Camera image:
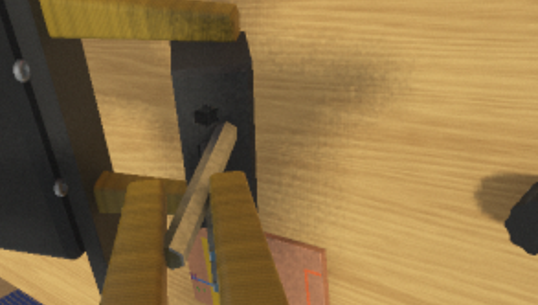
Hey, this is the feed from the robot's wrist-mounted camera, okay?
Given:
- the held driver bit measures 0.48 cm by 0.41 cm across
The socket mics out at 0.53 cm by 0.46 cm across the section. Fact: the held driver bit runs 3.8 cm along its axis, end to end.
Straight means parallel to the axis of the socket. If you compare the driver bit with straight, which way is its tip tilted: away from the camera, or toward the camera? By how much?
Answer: Away from the camera, 3 degrees
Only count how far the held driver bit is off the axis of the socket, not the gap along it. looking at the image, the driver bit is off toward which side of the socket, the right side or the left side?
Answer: the right side
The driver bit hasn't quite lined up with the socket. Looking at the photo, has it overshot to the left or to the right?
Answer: It has overshot to the right.
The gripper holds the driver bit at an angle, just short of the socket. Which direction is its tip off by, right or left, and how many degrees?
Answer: Right, 17 degrees
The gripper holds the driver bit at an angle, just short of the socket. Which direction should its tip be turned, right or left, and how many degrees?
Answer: Left, 17 degrees
